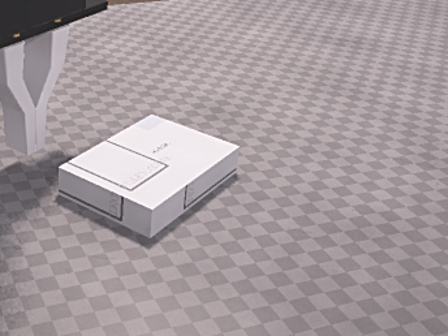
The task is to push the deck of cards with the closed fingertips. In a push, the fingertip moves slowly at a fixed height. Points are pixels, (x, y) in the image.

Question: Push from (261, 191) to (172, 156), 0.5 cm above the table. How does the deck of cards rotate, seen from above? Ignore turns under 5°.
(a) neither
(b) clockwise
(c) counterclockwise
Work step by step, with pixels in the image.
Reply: In the image, it goes mostly left.
The center of mass is at (150, 169). Projected to the push's height, it's at (150, 175).
The push's line passes above the center of mass.
Pushing left, above the center of mass, turns it counterclockwise.
Answer: c
